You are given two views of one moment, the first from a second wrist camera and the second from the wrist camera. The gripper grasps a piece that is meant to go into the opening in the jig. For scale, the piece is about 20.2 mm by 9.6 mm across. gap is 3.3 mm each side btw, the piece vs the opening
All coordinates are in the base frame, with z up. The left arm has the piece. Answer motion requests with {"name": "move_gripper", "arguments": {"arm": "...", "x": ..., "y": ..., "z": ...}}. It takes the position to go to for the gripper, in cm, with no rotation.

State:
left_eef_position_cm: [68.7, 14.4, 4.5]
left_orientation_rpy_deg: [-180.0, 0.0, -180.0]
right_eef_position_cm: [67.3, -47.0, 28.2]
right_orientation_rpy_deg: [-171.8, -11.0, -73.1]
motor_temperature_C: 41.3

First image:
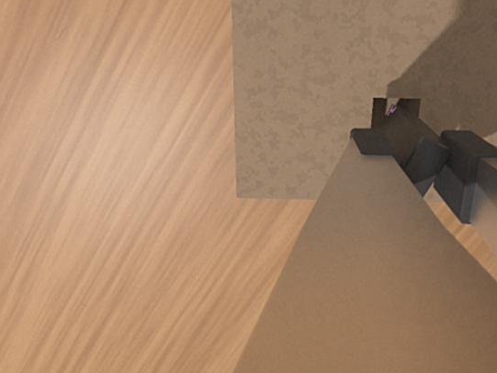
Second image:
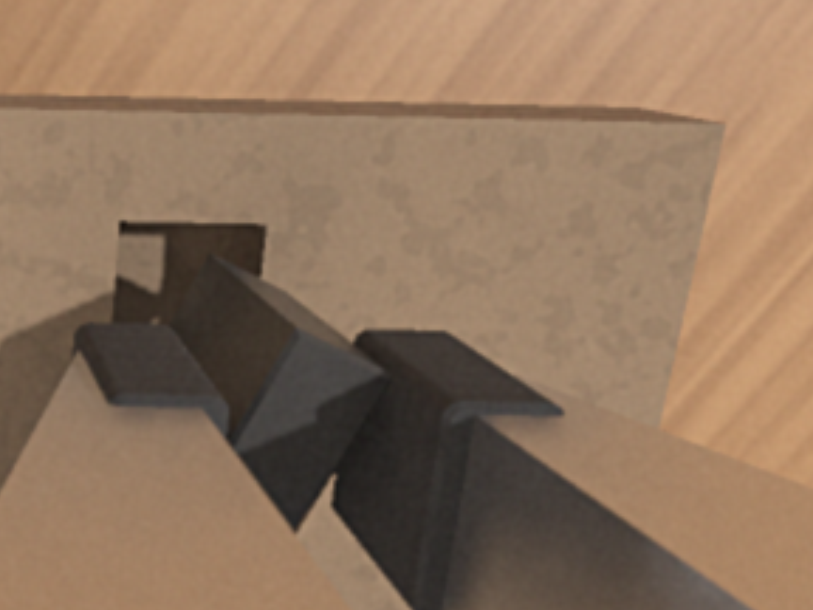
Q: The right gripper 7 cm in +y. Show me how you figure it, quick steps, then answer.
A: Now at [67.3, -47.0, 28.2]
Move by [0.0, 7.0, 0.0]
x: 67.3 + 0.0 = 67.3
y: -47.0 + 7.0 = -40.0
z: 28.2 + 0.0 = 28.2
Answer: {"name": "move_gripper", "arguments": {"arm": "right", "x": 67.3, "y": -40.0, "z": 28.2}}
